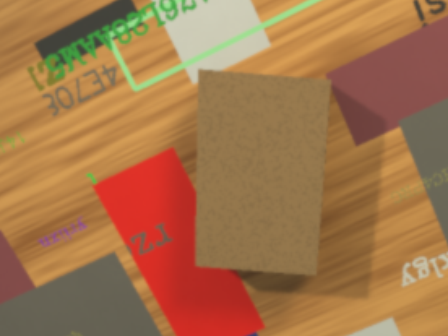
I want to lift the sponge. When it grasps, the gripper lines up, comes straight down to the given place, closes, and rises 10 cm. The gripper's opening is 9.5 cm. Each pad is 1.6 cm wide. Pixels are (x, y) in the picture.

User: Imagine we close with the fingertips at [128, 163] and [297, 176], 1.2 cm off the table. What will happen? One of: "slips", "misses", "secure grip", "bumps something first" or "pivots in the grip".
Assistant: bumps something first
